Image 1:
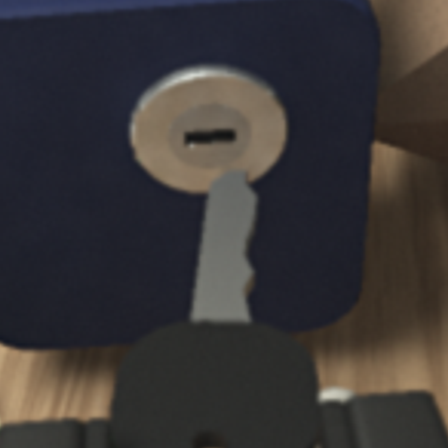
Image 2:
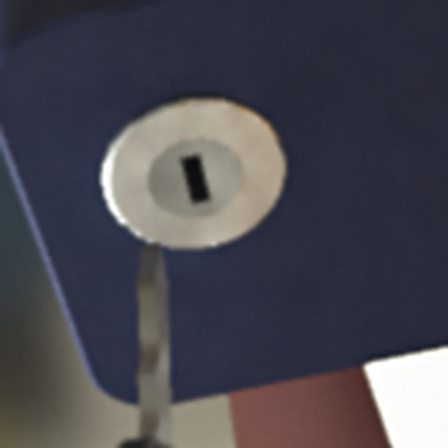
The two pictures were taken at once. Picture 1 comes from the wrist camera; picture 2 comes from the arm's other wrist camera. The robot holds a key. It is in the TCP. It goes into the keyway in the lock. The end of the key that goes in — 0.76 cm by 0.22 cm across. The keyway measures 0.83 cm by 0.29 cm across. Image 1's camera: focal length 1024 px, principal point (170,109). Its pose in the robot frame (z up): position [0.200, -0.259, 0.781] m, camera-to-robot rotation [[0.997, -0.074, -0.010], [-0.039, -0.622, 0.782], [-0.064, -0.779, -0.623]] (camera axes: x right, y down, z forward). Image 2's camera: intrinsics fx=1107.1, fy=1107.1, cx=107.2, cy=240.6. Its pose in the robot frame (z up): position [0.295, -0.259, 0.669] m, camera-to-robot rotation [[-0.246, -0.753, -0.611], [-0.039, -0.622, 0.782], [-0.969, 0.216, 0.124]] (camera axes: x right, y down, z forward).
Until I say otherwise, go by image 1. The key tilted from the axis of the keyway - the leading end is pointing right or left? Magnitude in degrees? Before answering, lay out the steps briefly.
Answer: Leading end at (238,176)
30 mm back along its center line: (223,327)
If it were straight, that would be at (261,343)
The difference has a component of 35.7 px left
At about 8.34 px/mm, that's 35.7 / 8.34 = 4.3 mm
Its rear end leans asin(4.3 / 30) = 8° that way, so its leading end points right
Answer: Right, 8°
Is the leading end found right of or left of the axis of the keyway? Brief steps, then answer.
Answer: Leading end at (238,176), keyway at (209,136)
Gap along the axis ≈ 17.2 mm
Pushed straight in, it lands at (228,102)
Its miss has a component of 22.9 px right
Scale that way ≈ 6.3 px/mm
Offset = 22.9 / 6.3 = 3.6 mm
Answer: Right
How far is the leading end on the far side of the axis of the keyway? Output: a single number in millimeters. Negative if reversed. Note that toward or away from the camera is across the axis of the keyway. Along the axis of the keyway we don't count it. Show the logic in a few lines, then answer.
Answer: Image 1: leading end at (238,176), keyway at (209,136)
Image 2: leading end at (151,250), keyway at (195,179)
Let g be the gap along the axis, d the offset away from image 1's camera, and s the offset to the right in image 1
s ≈ 3.6 mm
In image 1 it looks 6.1 mm out along the axis: 0.65 g + 0.76 d - 0.01 s = 6.1
In image 2 it looks -7.0 mm across the axis (right is positive): 0.99 d - 0.12 s = -7.0
Solving: g = 17.2 mm, d = -6.6 mm
Answer: -6.6
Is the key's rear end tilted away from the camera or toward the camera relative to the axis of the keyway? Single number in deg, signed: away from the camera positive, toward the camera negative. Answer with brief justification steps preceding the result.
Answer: If it were straight, the key would be seen about 43° from end-on
It's seen about 37° from end-on
Its rear end leans 43 - 37 = 6° toward the camera, so its leading end points away from the camera
Answer: -6
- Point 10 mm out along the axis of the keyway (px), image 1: (214,178)
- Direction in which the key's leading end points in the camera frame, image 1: [0.12, -0.55, 0.83]
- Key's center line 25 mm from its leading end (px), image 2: (154,418)
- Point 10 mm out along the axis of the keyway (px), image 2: (203,222)
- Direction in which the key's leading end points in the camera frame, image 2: [0.02, -0.74, 0.67]
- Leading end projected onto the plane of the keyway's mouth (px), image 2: (143,171)
